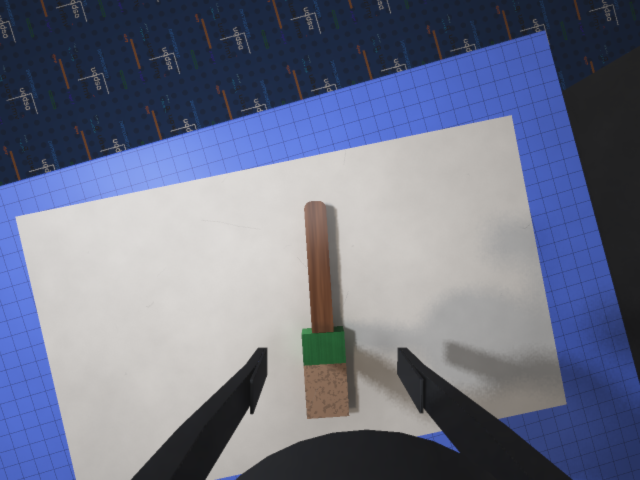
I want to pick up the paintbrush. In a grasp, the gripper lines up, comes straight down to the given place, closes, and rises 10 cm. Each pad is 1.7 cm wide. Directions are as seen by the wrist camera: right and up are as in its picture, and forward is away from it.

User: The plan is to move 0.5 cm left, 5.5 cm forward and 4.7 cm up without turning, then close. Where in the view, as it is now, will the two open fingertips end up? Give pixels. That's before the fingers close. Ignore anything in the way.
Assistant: [275, 273] and [371, 273]

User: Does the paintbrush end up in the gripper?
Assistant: Yes

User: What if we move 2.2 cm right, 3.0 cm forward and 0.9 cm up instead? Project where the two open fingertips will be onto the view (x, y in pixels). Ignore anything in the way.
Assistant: [305, 328] and [414, 328]

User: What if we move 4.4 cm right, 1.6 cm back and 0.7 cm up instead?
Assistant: [340, 361] and [484, 361]
